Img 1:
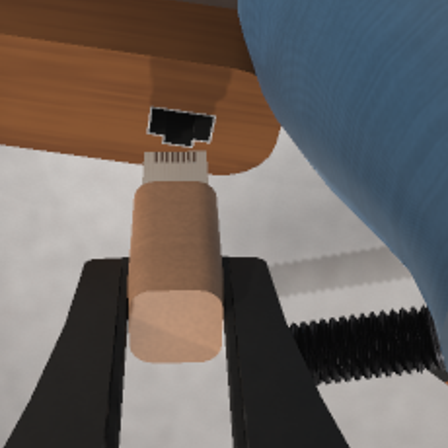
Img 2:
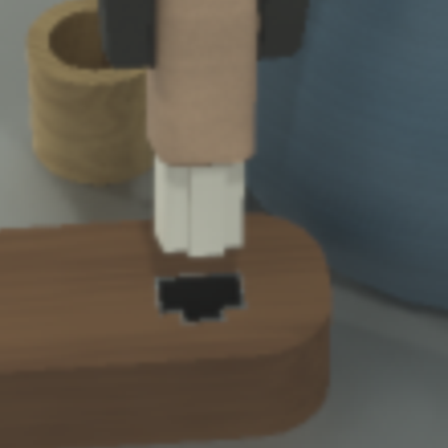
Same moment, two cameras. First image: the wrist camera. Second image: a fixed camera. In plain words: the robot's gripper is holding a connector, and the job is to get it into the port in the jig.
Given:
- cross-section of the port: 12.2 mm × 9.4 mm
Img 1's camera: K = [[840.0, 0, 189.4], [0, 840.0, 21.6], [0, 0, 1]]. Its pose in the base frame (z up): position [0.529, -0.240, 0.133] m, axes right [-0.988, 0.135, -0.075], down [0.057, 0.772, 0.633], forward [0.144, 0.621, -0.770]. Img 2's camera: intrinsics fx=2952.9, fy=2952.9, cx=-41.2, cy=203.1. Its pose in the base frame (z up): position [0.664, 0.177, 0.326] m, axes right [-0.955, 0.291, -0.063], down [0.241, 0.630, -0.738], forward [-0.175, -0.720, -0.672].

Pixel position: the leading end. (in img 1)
[175, 165]
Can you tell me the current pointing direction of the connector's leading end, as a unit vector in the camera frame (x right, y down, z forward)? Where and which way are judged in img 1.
[-0.02, -0.39, 0.92]
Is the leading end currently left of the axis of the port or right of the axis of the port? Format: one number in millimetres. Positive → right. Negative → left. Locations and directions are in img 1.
0
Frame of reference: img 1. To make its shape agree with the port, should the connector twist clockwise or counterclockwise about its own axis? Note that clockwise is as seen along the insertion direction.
clockwise
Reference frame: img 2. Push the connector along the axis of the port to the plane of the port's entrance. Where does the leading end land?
[198, 293]
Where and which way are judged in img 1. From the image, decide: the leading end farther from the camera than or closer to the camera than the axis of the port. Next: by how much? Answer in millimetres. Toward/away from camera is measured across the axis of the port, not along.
0 mm
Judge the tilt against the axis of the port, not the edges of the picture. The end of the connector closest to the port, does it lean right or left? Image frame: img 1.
It leans left.
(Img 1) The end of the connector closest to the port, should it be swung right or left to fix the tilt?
It should be swung right.
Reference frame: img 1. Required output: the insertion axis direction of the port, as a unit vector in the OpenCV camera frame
[0.08, -0.63, 0.77]
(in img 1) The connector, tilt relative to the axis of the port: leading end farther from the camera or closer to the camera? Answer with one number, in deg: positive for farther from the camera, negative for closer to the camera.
17
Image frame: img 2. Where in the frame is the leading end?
[198, 240]
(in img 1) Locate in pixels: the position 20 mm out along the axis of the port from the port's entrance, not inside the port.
[171, 205]
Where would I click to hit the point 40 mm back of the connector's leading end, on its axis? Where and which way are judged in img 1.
[175, 317]
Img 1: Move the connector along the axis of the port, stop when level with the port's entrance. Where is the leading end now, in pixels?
[180, 124]
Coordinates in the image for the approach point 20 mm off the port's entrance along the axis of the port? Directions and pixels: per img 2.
[198, 194]
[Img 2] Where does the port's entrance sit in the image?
[200, 293]
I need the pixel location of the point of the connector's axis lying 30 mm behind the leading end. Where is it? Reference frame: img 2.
[201, 51]
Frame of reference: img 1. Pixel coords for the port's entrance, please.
[181, 124]
